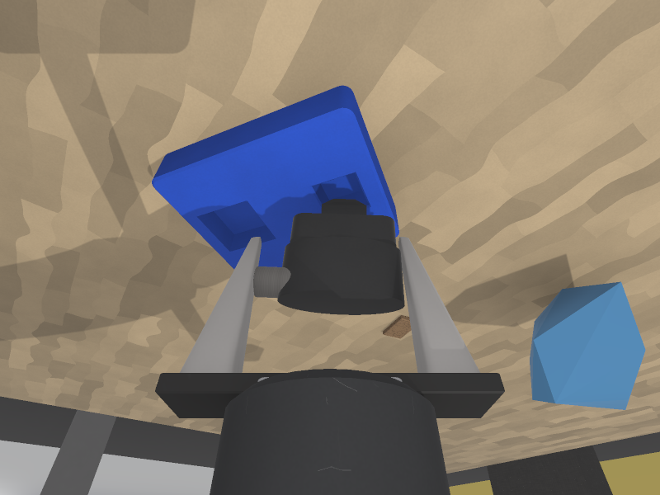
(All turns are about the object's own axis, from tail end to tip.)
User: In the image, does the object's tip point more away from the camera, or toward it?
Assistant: Away
